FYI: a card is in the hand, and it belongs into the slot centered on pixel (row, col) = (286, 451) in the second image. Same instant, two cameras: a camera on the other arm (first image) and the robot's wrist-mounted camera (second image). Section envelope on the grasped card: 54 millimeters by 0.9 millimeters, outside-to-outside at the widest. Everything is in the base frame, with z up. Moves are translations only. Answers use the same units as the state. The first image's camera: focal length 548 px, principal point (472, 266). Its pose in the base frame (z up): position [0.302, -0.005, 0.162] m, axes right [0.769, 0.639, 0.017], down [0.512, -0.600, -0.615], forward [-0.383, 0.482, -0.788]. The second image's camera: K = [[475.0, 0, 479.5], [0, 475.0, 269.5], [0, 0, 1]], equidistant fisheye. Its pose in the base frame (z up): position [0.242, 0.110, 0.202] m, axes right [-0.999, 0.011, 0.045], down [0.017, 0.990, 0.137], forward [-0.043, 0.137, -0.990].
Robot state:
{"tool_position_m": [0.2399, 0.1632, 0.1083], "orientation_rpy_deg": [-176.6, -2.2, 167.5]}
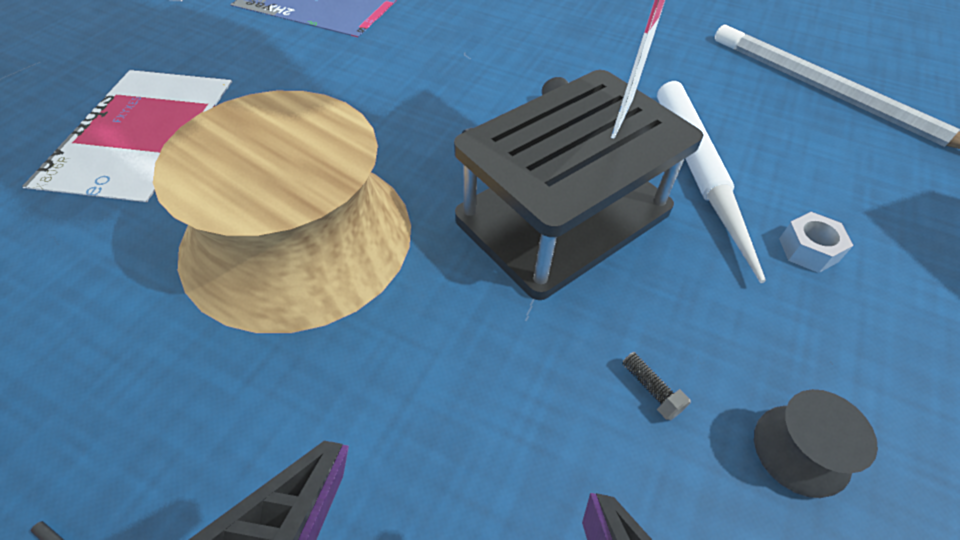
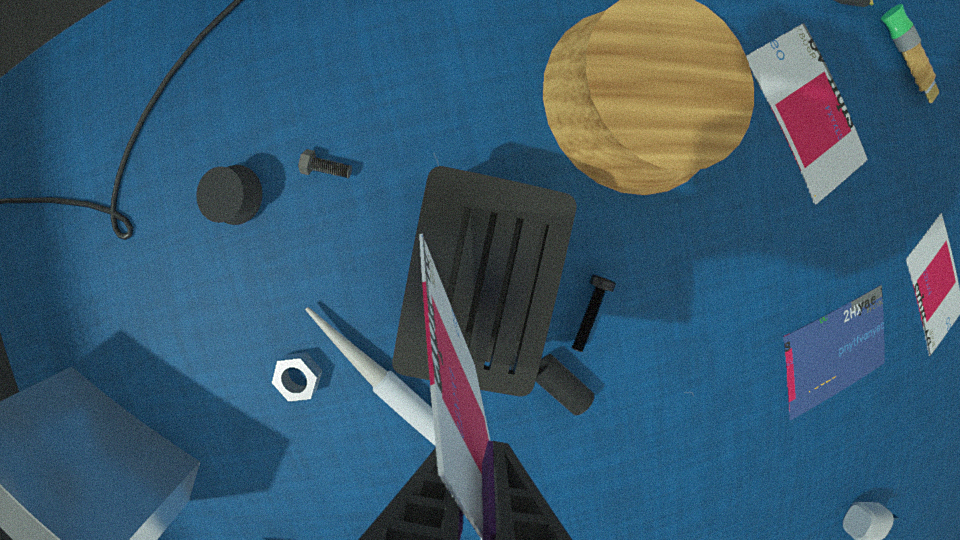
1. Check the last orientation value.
[-176.6, -2.2, 167.5]

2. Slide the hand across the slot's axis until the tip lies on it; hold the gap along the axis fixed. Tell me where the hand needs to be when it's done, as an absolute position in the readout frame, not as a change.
[0.2392, 0.1589, 0.1083]

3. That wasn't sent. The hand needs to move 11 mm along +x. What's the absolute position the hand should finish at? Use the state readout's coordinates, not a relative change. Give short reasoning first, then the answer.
Now at [0.2399, 0.1632, 0.1083]
Move by [0.0110, 0.0000, 0.0000]
x: 0.2399 + 0.0110 = 0.2509
y: 0.1632 + 0.0000 = 0.1632
z: 0.1083 + 0.0000 = 0.1083
Answer: [0.2509, 0.1632, 0.1083]
